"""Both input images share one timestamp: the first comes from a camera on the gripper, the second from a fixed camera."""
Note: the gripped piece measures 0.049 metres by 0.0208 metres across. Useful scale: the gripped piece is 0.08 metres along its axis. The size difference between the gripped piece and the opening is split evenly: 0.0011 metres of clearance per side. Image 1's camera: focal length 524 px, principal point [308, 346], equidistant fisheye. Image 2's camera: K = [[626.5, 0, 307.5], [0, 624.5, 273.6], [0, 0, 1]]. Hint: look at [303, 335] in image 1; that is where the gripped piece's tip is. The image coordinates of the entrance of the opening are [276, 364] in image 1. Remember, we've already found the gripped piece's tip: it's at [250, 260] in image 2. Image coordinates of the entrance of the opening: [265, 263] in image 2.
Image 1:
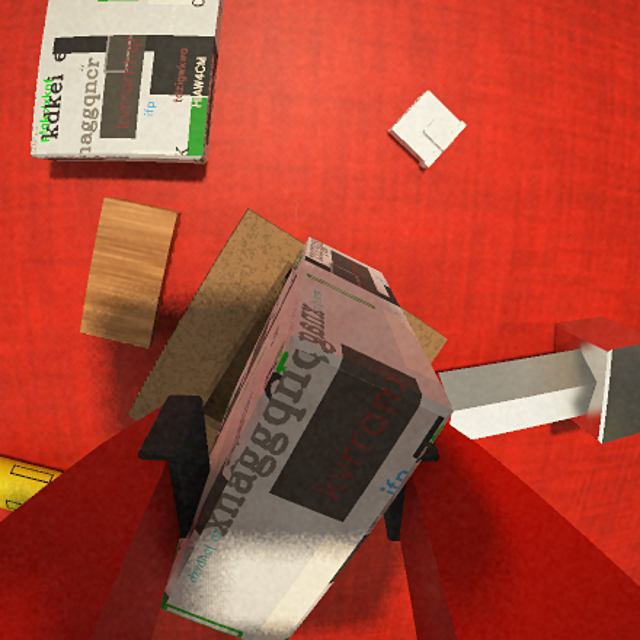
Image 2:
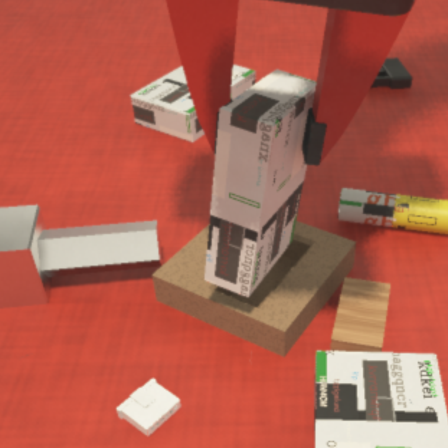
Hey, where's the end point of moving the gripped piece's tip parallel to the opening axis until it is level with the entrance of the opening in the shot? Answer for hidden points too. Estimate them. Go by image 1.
[298, 324]

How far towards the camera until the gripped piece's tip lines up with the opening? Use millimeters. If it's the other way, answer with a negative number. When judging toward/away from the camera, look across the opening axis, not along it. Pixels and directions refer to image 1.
-10

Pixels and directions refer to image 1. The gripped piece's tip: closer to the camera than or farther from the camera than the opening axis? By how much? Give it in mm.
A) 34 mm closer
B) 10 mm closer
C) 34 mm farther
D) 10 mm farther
B

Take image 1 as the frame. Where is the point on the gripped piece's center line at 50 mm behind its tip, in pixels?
[294, 424]

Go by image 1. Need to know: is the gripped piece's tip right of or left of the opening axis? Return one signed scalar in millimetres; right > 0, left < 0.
10

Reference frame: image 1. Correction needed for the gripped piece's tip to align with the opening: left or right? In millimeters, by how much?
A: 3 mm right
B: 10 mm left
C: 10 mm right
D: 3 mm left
B

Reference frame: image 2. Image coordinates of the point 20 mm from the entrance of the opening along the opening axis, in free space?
[264, 230]

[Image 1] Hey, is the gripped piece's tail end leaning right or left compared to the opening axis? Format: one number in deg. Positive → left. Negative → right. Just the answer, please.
9

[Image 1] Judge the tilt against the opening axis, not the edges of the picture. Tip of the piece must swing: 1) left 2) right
1

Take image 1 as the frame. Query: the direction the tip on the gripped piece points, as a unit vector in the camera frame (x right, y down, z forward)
[0.02, -0.34, 0.94]

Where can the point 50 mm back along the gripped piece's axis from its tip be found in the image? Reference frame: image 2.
[264, 163]

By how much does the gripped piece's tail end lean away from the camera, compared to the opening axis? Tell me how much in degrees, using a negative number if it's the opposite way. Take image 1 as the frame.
1

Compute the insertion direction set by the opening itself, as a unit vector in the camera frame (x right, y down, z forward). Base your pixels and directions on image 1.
[-0.12, -0.29, 0.95]

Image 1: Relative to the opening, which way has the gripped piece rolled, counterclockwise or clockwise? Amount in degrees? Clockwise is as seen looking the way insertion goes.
counterclockwise, 7°

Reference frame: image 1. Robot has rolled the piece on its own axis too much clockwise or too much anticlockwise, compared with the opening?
anticlockwise

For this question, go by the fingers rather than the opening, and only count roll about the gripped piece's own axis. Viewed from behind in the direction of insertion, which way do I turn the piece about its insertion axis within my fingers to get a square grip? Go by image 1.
Anticlockwise

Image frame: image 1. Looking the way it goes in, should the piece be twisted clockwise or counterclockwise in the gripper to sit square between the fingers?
It should be twisted counterclockwise in the gripper.

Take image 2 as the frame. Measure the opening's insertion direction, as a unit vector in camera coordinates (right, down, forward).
[-0.03, 0.75, 0.67]

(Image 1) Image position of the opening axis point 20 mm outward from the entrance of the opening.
[281, 389]

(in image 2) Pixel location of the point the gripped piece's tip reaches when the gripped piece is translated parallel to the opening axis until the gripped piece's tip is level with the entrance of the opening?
[251, 280]

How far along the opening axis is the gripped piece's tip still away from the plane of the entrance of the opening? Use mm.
12 mm

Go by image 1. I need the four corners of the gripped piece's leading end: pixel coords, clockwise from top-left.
[310, 241], [376, 273], [297, 419], [236, 392]
